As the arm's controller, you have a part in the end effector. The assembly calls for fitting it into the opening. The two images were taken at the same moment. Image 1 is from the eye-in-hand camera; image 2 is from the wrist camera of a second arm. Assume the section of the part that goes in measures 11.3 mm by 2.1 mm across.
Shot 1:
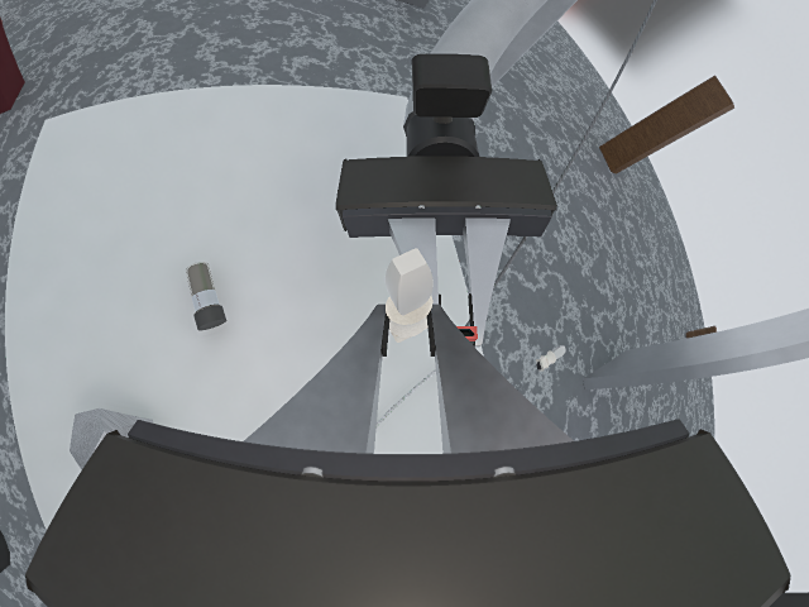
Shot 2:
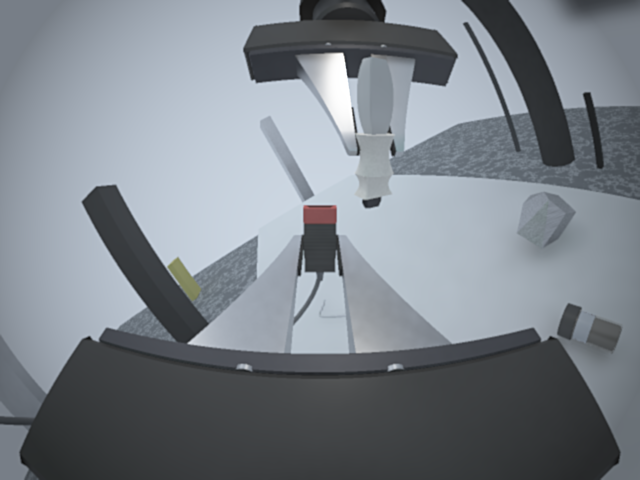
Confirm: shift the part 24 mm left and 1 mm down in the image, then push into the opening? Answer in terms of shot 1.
Not yet. That move goes the wrong way. Swing the part's rear end 5 degrees down in the image, pivoting on its leading end. Roll it 28 degrees clockwise, as seen from its rear end. Shift the part 24 mm right and 1 mm down in the image. Then push it straight in.
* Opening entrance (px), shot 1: [461, 332]
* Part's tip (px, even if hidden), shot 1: [409, 330]
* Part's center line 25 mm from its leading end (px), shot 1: [409, 312]
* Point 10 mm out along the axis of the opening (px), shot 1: [464, 327]
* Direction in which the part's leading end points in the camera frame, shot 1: [0.01, 0.37, 0.93]
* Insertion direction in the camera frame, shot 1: [0.04, 0.29, 0.96]
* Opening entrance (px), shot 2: [319, 206]
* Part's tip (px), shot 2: [372, 206]
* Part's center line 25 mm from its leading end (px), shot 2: [374, 153]
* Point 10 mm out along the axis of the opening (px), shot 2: [319, 185]
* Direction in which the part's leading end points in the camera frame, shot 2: [0.03, 0.88, 0.47]
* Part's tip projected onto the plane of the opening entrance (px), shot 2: [372, 207]
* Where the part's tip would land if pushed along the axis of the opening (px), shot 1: [409, 330]
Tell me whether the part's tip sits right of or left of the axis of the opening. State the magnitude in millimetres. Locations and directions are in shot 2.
24 mm right
